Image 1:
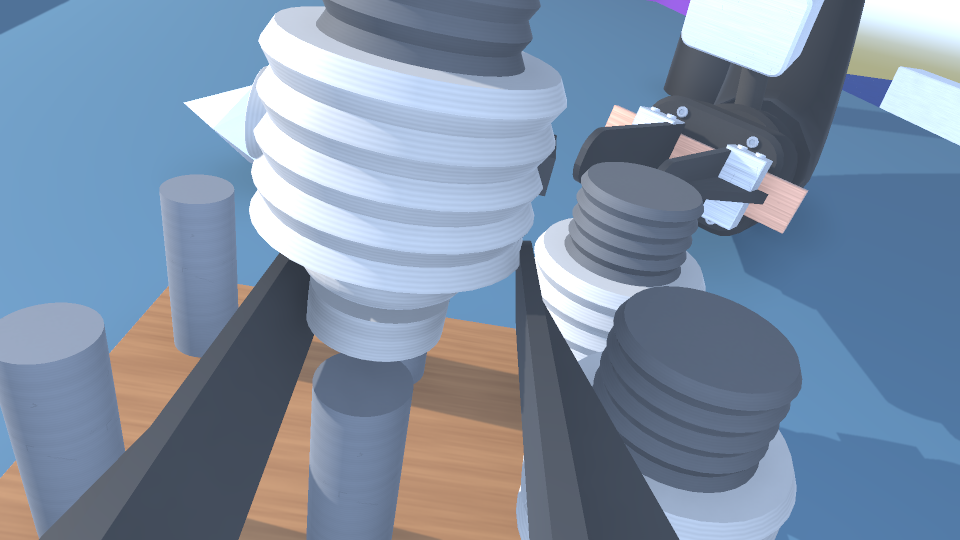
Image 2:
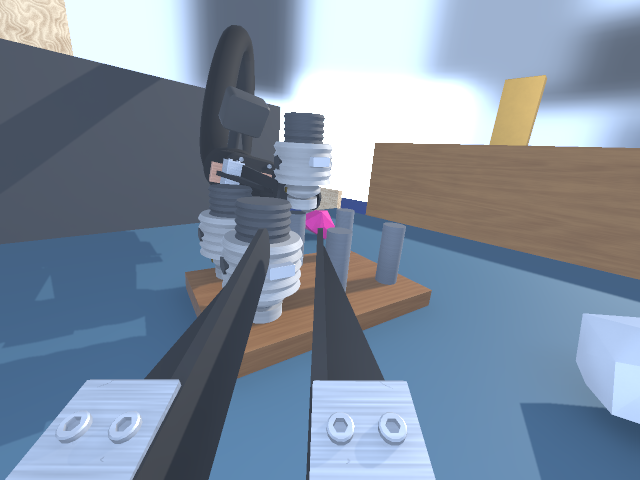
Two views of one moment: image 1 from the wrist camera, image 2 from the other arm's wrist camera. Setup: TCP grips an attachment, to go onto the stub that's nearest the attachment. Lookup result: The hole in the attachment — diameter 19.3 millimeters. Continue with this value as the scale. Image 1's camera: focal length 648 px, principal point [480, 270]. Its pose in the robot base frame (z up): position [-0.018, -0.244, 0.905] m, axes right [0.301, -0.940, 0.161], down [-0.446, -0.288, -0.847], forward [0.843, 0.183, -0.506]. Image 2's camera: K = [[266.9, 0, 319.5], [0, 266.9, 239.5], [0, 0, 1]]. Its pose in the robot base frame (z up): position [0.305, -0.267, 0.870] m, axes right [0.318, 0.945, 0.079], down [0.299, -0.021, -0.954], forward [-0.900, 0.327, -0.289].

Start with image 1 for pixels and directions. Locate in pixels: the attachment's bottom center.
[375, 320]
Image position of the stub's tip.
[363, 381]
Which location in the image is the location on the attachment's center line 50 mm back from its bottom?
[420, 62]
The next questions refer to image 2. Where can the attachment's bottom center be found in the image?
[301, 206]
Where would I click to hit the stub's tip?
[296, 212]
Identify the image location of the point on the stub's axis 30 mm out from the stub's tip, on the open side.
[297, 179]
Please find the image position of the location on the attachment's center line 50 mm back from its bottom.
[303, 146]
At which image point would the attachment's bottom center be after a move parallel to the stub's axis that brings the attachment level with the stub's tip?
[301, 214]
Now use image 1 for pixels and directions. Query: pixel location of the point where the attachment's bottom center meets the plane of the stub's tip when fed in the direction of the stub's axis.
[372, 349]
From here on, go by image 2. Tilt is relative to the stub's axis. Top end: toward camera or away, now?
toward
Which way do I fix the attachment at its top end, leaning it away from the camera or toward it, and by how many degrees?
Away from the camera, 3°
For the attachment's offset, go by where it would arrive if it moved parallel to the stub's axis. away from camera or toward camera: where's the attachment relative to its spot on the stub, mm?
toward camera, 8.2 mm
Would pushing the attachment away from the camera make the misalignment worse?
No
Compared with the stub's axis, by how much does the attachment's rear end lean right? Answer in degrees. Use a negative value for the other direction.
-2
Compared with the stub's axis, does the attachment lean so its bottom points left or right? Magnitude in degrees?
Right, 2°
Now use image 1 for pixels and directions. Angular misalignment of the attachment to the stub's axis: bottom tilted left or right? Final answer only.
Left
